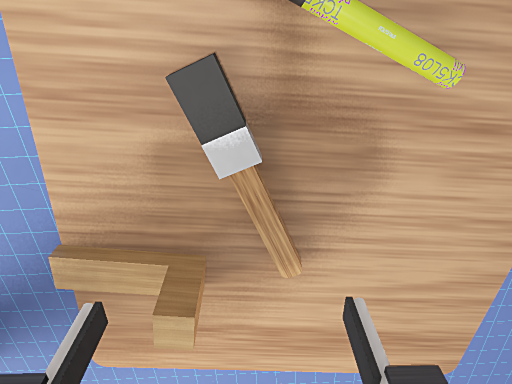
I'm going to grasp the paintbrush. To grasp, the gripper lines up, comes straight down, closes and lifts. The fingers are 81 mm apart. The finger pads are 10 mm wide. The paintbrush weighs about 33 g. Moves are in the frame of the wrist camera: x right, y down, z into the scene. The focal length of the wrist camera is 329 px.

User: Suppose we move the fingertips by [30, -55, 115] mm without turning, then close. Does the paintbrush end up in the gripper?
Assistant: No
